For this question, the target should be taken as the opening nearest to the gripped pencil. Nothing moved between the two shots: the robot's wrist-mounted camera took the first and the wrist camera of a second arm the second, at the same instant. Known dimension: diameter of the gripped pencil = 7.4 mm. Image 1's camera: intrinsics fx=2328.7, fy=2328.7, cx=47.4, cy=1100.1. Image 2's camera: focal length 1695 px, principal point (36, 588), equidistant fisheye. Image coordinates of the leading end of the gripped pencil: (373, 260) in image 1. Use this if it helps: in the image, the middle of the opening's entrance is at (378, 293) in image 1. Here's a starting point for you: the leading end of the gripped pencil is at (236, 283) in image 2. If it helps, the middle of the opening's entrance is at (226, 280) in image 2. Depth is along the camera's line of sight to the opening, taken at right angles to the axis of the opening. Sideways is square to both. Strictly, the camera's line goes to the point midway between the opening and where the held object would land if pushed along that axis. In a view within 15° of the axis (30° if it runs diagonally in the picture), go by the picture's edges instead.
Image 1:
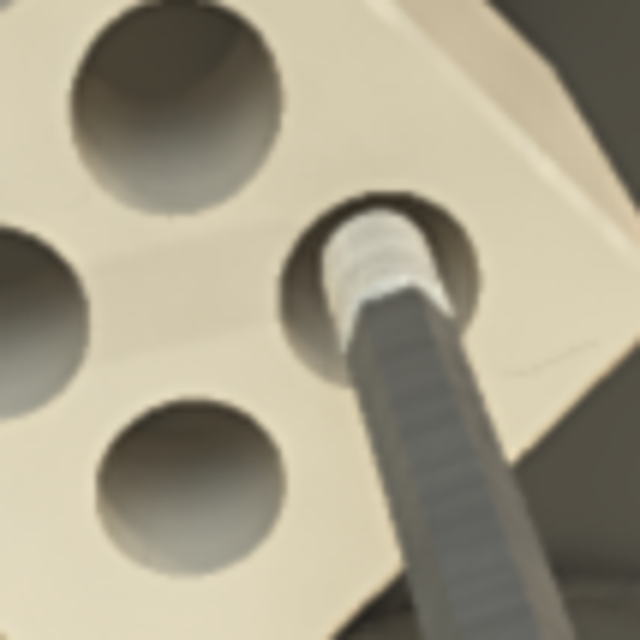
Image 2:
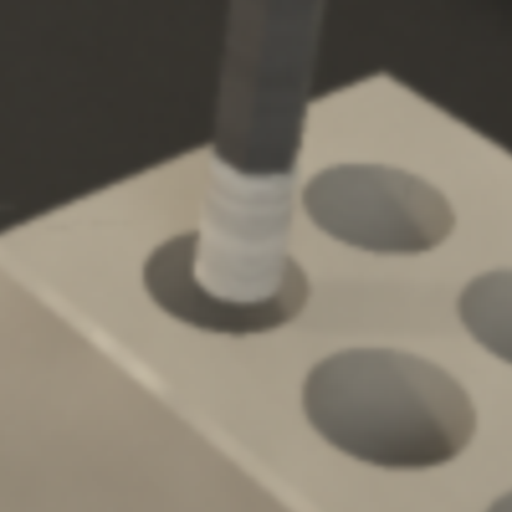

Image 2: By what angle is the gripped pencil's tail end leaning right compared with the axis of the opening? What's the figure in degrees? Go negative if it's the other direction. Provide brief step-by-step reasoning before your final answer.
Leading end at (236, 283)
20 mm back along its center line: (266, 85)
If it were straight, that would be at (264, 84)
The difference has a component of 1.4 px right
At about 12.88 px/mm, that's 1.4 / 12.88 = 0.1 mm
Its tail end leans asin(0.1 / 20) = 0° that way
Answer: 0

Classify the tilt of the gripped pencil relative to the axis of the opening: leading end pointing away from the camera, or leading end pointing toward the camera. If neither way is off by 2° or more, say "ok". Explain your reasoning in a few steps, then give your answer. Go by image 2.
Leading end at (236, 283)
20 mm back along its center line: (266, 85)
If it were straight, that would be at (264, 84)
The difference has a component of 0.0 px toward the camera
At about 6.57 px/mm, that's 0.0 / 6.57 = 0.0 mm
Its tail end leans asin(0.0 / 20) = 0° that way
Answer: ok

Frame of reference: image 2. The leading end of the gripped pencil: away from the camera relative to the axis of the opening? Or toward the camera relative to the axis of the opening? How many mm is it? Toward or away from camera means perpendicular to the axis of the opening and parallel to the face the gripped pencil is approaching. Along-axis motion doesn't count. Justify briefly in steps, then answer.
Image 2: leading end at (236, 283), opening at (226, 280)
Image 1: leading end at (373, 260), opening at (378, 293)
Let g be the gap along the axis, d the offset away from image 2's camera, and s the offset to the right in image 2
s ≈ 0.9 mm
In image 2 it looks -0.2 mm out along the axis: 0.79 g + 0.61 d = -0.2
In image 1 it looks -2.2 mm out along the axis: 0.39 g + 0.85 d - 0.34 s = -2.2
Solving: g = 2.3 mm, d = -3.3 mm
Answer: Toward, 3.3 mm
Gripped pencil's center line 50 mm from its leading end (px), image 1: (488, 609)
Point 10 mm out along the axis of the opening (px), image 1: (397, 349)
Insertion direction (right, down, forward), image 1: [-0.02, -0.65, 0.76]
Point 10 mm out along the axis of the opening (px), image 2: (239, 187)
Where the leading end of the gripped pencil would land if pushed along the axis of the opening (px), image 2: (233, 305)
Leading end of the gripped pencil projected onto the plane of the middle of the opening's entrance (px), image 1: (368, 247)

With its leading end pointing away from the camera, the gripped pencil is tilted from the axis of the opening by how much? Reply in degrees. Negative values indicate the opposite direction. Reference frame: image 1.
0

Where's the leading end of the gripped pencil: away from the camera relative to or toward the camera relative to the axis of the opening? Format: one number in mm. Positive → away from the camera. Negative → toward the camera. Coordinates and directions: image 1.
-3.4
